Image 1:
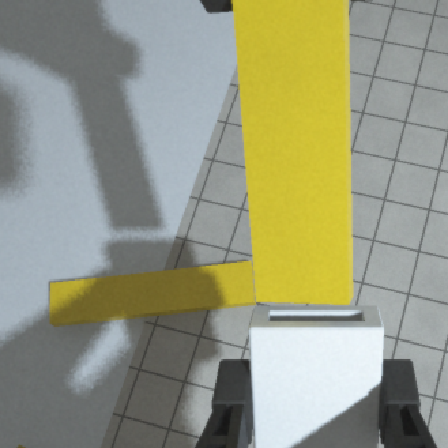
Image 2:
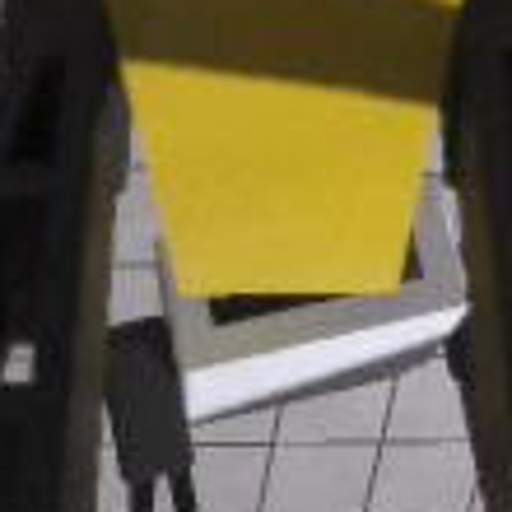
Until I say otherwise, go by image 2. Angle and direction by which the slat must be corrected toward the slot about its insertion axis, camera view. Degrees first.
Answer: 13° counterclockwise

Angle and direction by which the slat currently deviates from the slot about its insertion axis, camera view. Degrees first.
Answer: 13° clockwise

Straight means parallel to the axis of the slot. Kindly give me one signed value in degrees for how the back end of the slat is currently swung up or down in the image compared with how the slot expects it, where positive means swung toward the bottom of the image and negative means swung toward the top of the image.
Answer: -2°

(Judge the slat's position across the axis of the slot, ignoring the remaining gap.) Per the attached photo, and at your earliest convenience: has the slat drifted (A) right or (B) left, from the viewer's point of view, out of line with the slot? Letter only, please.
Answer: B

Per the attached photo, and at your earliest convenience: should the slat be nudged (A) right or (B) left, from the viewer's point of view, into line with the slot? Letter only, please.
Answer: A

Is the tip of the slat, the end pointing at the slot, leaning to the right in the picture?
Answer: Yes
